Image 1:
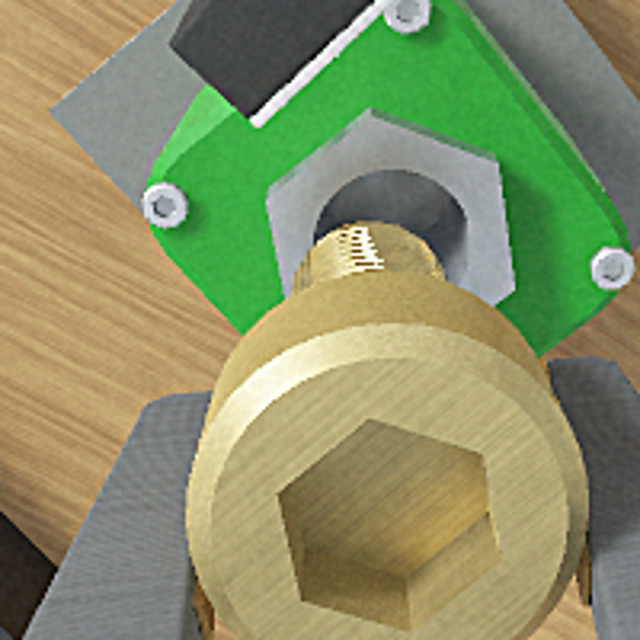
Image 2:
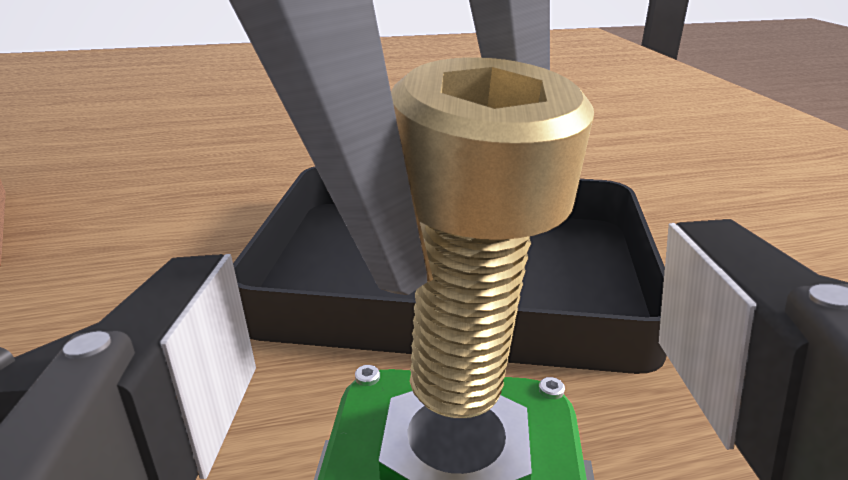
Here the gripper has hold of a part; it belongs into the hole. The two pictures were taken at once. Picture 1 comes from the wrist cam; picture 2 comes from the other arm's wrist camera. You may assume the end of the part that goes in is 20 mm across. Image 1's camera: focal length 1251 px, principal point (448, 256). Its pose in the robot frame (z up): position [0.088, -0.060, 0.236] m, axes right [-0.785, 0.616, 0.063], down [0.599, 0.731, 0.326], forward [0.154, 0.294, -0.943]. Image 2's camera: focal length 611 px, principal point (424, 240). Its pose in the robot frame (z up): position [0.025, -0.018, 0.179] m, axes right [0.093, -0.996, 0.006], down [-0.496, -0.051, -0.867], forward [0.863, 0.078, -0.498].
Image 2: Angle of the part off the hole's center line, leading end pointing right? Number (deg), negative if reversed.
-3

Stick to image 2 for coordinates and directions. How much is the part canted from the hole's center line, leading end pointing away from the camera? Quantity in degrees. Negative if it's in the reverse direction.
4

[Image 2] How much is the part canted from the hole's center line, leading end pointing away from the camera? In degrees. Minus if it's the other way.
4

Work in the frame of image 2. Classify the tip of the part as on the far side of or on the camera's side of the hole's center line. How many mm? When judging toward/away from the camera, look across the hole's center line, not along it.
far side, 4 mm
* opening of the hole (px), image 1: (392, 245)
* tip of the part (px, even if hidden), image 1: (370, 295)
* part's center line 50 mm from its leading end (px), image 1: (384, 450)
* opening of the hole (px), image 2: (456, 433)
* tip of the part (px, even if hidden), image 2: (456, 383)
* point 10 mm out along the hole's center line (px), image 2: (458, 398)
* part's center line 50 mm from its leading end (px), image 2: (482, 174)
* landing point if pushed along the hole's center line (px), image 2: (454, 417)
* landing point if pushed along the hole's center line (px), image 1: (369, 269)

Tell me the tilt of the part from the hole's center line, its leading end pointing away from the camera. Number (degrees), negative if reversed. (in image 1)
5

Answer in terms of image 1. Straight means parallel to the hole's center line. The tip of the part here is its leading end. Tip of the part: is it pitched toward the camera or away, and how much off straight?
Away, 5°

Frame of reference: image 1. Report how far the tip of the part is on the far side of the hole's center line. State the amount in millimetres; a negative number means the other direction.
3

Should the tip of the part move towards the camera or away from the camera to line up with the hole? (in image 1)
towards
